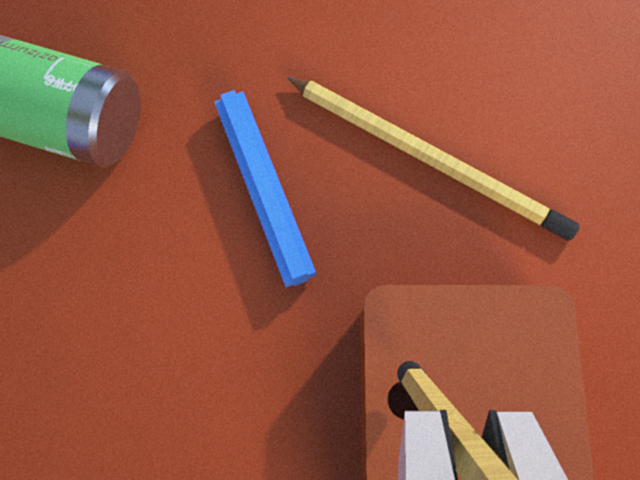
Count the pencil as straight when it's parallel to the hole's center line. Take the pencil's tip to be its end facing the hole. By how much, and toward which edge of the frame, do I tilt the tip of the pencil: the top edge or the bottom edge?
15° toward the bottom edge
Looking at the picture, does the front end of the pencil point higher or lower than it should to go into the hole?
higher
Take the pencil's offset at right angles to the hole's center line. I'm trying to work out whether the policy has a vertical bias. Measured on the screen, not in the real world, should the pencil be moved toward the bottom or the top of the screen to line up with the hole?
Bottom
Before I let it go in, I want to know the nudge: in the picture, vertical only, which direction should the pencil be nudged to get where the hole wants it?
Down
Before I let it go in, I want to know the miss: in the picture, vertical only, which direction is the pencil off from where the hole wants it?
Up
